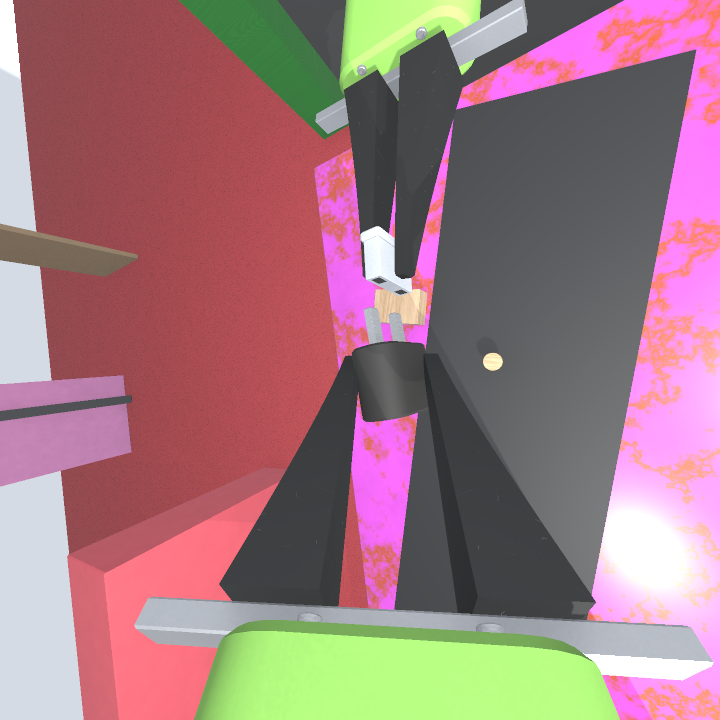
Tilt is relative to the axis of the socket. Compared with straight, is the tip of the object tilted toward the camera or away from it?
The tip is tilted 2° toward the camera.

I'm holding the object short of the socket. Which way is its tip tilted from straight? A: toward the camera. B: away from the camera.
A

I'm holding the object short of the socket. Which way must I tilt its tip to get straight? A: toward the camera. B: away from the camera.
B

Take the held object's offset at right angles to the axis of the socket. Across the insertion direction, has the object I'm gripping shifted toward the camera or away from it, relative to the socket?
It has shifted toward the camera.

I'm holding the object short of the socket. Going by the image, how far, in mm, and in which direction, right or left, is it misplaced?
5 mm, left

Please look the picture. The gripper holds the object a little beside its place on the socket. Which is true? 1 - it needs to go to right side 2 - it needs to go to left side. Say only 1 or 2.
1

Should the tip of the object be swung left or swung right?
It should be swung right.
